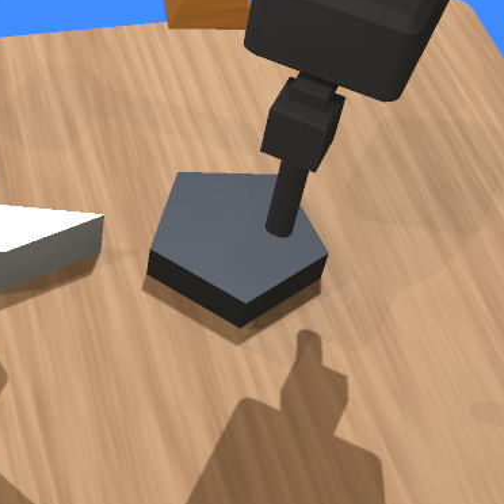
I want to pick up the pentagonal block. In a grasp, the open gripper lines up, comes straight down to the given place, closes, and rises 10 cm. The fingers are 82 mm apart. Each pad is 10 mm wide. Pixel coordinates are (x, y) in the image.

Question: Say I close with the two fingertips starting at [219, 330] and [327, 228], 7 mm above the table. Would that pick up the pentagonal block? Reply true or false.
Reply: true
